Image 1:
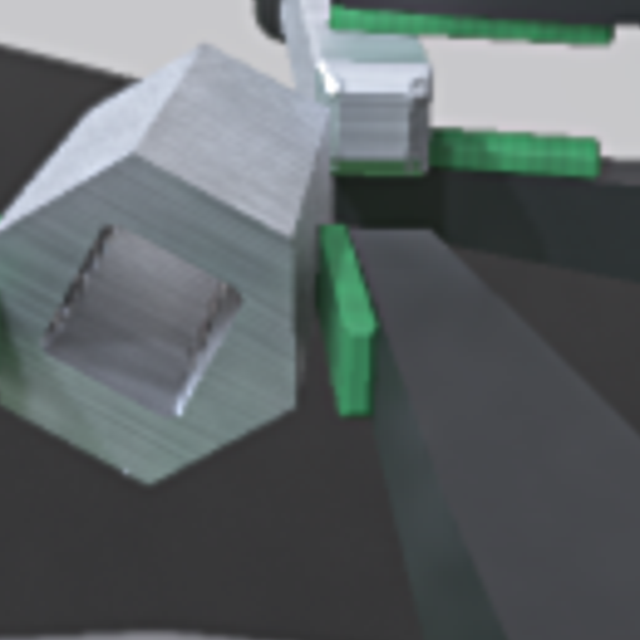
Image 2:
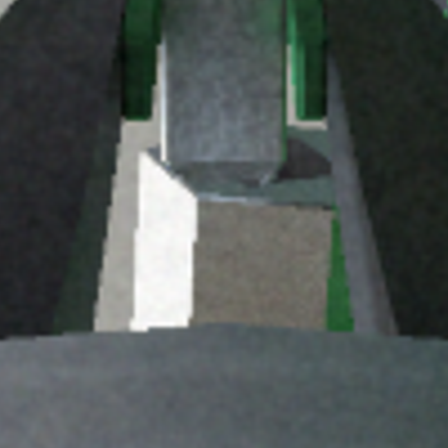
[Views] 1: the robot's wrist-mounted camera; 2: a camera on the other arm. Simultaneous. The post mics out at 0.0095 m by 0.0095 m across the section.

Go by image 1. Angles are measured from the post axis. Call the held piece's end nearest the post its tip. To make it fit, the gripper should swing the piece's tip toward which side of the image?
Left

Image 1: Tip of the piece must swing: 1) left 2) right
1

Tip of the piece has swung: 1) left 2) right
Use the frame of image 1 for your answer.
2

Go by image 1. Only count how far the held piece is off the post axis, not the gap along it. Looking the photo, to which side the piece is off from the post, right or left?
Left

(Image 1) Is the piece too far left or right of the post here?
left

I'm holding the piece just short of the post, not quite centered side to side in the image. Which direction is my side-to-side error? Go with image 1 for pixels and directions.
Leftward.

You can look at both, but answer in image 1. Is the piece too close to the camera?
No.

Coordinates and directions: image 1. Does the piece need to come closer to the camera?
Yes.

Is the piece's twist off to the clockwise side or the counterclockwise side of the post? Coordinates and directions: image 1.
clockwise

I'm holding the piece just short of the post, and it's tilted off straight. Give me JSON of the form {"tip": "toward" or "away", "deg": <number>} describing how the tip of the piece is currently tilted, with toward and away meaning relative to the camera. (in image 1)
{"tip": "away", "deg": 5}
